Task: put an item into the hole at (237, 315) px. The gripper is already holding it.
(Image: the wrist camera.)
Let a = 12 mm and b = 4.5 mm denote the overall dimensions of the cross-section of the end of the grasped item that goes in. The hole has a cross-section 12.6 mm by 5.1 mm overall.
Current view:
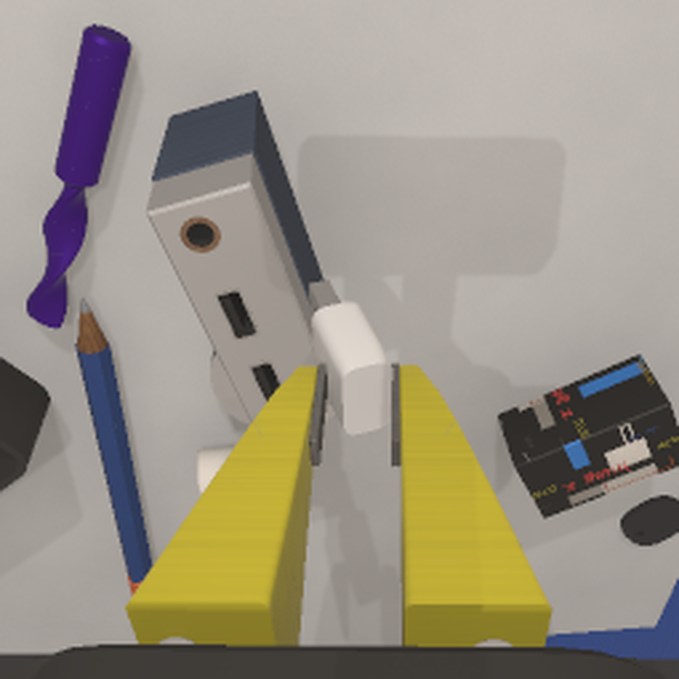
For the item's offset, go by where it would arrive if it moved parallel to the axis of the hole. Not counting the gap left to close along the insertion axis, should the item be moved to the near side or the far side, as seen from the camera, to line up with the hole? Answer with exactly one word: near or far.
far

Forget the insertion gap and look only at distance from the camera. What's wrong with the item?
Too close to the camera.

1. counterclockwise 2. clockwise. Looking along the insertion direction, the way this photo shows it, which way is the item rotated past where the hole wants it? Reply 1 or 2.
2

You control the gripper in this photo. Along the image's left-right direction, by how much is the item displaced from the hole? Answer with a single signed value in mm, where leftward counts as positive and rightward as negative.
-18.1 mm

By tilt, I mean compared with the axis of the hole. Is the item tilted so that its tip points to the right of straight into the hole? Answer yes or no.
no

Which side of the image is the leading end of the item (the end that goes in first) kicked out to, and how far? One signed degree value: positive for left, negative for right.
14°

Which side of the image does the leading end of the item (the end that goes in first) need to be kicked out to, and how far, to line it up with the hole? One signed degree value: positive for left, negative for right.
-14°
